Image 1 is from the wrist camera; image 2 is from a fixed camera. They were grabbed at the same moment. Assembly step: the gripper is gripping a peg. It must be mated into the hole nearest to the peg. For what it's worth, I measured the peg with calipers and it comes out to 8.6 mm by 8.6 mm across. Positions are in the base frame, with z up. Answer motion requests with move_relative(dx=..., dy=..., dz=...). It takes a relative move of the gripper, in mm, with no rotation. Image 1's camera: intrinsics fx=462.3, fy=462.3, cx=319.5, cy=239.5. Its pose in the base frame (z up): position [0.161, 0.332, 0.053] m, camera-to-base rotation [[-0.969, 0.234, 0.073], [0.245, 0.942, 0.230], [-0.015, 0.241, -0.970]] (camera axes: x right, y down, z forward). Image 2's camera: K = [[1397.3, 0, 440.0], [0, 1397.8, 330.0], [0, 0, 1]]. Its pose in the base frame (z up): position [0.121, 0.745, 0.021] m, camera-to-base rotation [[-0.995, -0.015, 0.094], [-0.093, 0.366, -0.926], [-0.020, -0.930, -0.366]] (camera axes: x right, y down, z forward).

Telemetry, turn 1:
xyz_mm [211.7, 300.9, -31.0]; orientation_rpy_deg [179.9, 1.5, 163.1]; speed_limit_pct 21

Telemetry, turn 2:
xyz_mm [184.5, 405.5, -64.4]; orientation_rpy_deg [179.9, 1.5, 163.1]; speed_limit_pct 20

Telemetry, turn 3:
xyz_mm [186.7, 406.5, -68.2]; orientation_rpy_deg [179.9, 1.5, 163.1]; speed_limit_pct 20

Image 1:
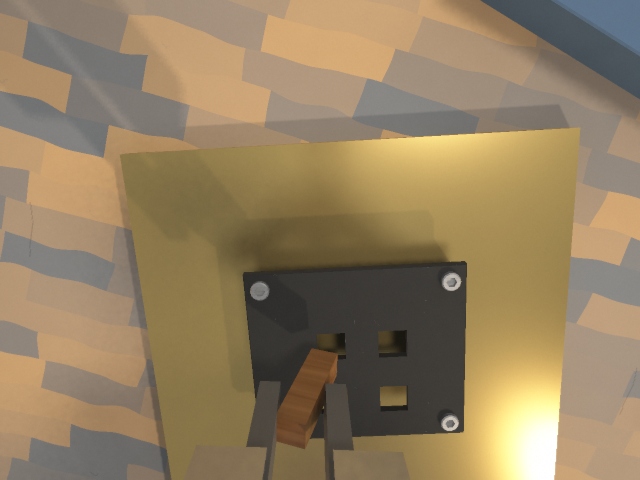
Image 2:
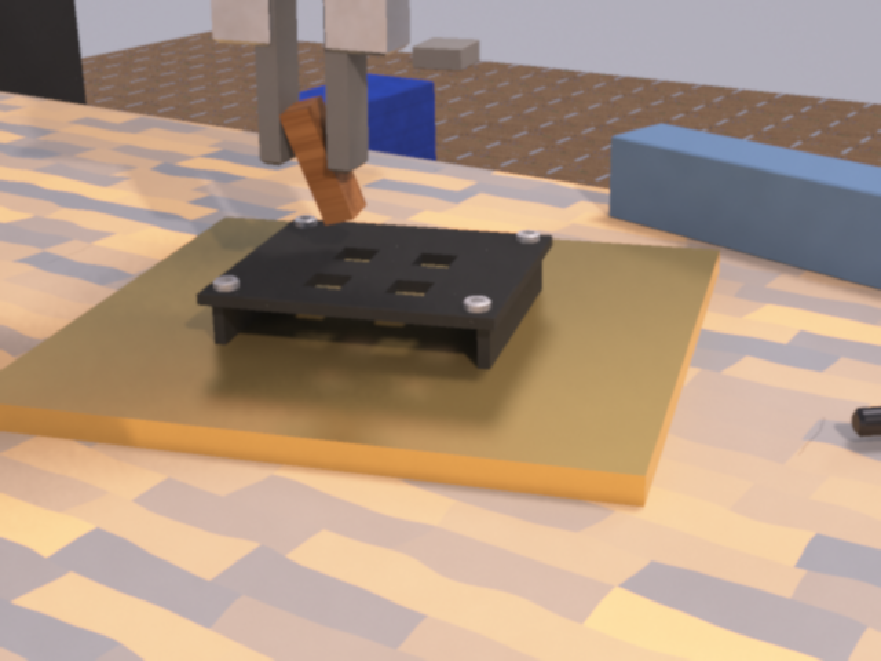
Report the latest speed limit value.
20%
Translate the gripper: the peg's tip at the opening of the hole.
move_relative(dx=-2.3, dy=0.6, dz=-10.4)
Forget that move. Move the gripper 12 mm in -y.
move_relative(dx=0.0, dy=-12.0, dz=0.0)
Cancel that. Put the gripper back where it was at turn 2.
move_relative(dx=-2.2, dy=-1.0, dz=3.8)
